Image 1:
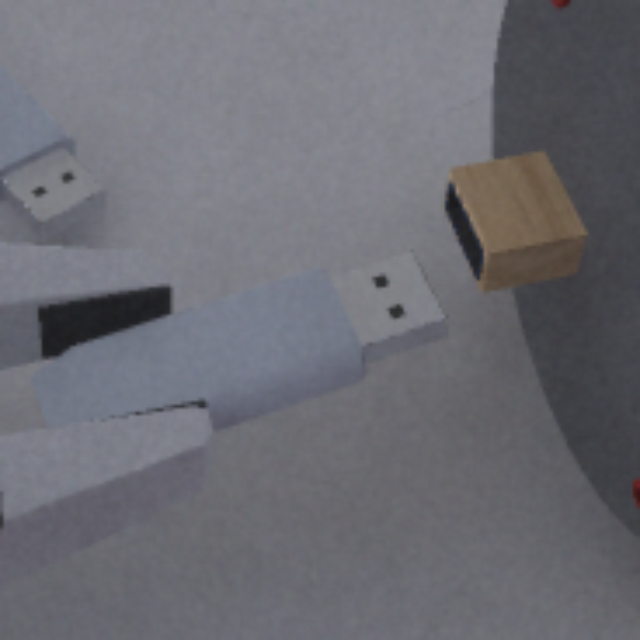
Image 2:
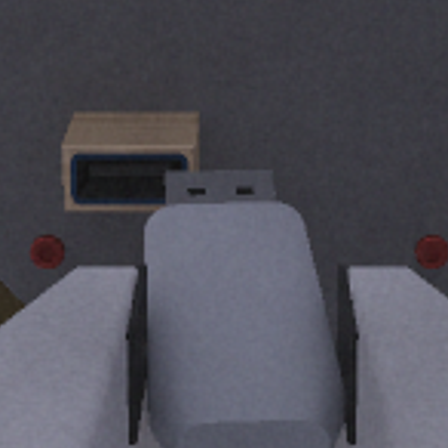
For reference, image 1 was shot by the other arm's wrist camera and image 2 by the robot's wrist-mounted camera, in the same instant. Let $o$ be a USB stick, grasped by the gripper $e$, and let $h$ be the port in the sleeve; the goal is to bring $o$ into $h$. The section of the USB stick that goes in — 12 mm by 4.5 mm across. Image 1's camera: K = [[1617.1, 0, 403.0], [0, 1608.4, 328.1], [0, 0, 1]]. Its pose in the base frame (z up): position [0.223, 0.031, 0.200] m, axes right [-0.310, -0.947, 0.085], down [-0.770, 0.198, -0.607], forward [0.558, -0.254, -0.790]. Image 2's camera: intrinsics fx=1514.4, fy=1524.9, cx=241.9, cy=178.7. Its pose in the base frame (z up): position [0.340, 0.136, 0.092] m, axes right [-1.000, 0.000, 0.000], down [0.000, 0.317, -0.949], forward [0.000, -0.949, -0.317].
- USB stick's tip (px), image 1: (429, 293)
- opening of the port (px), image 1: (464, 230)
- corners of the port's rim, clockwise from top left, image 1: (451, 184), (482, 252), (477, 277), (447, 209)
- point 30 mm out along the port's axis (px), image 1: (250, 271)
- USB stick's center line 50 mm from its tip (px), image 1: (57, 418)
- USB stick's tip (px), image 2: (217, 187)
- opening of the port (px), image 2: (129, 179)
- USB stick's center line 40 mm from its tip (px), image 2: (243, 377)
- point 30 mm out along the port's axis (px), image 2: (108, 274)
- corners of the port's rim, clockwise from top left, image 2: (75, 158), (182, 158), (182, 199), (77, 199)
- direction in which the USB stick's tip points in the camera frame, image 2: [-0.07, -0.42, 0.91]
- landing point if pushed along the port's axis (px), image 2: (219, 163)
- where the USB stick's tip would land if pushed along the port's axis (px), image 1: (492, 280)
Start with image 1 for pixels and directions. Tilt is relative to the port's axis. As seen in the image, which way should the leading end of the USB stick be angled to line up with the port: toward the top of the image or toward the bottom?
bottom
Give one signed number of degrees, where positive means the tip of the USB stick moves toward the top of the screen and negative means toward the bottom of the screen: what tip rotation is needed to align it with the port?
-7
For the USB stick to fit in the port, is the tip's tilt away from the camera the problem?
No
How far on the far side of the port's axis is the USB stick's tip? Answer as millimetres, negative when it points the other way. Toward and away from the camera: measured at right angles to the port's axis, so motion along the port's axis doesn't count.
-8.0
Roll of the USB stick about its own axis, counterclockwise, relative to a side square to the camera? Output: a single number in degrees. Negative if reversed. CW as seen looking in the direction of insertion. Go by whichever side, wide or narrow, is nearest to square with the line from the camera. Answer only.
34
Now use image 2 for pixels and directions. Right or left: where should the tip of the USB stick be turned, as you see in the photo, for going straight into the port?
right
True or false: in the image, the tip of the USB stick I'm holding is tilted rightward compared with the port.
False
